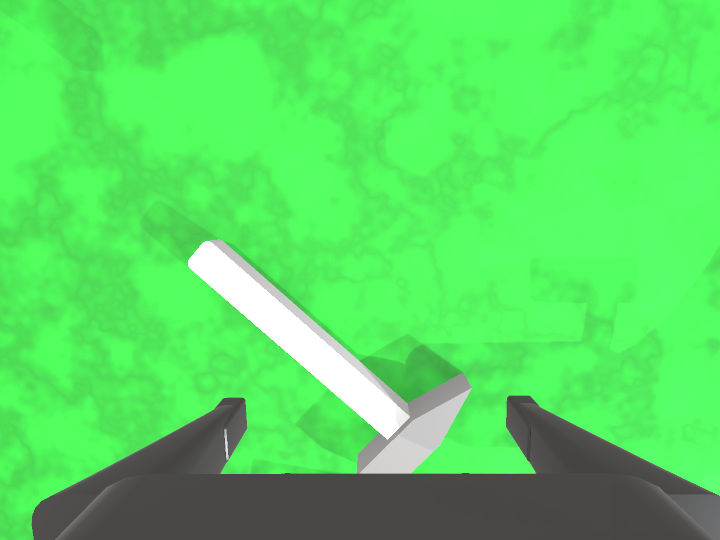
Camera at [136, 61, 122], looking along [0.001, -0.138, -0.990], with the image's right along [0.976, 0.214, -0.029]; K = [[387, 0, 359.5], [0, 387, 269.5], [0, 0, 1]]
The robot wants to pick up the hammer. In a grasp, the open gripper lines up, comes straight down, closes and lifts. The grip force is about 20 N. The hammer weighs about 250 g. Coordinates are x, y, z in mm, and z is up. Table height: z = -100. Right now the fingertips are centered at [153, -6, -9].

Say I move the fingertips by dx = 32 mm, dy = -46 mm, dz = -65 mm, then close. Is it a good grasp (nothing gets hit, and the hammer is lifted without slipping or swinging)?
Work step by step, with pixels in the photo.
Open fingertips: [327, 443] and [500, 442]
Their height above the table: 26 mm
Way in: clear.
Between the pads: nothing. They close 5 mm short of it.
Answer: No
